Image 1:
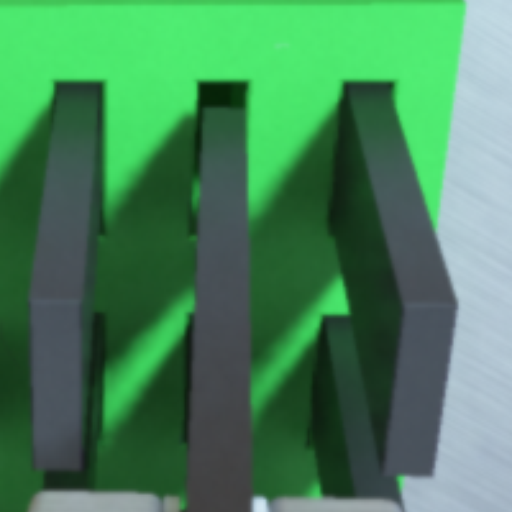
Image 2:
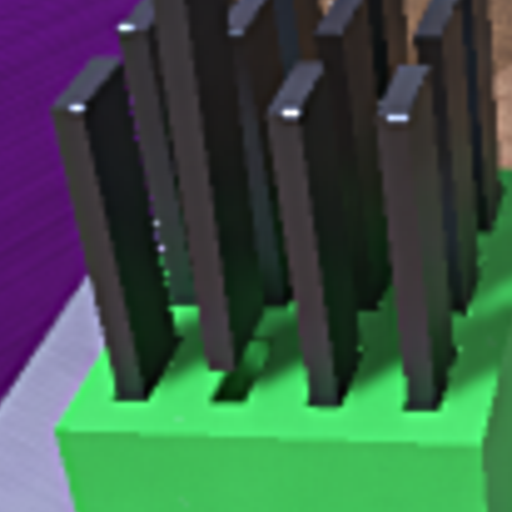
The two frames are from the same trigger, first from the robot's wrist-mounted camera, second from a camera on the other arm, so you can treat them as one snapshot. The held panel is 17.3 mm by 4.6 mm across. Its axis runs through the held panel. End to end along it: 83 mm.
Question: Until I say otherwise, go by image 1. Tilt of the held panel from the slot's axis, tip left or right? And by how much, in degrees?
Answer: 2.1° right
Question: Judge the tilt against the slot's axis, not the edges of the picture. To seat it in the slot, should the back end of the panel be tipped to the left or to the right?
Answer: right
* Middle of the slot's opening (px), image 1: (218, 162)
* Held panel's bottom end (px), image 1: (220, 183)
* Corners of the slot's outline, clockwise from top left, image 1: (197, 83), (248, 83), (239, 237), (191, 237)
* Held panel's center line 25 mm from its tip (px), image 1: (218, 288)
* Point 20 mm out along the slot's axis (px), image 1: (224, 240)
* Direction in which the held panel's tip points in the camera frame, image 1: [0.12, -0.57, 0.81]
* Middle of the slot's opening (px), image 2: (242, 370)
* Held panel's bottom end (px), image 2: (236, 341)
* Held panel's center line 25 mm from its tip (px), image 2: (218, 203)
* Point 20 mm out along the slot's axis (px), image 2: (223, 264)
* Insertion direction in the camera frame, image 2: [0.01, 0.82, 0.57]
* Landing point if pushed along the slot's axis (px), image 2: (241, 370)
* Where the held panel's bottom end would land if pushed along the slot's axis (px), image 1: (219, 163)
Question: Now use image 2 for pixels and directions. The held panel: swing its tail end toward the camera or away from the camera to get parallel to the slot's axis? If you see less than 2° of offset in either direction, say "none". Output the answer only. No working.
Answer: none
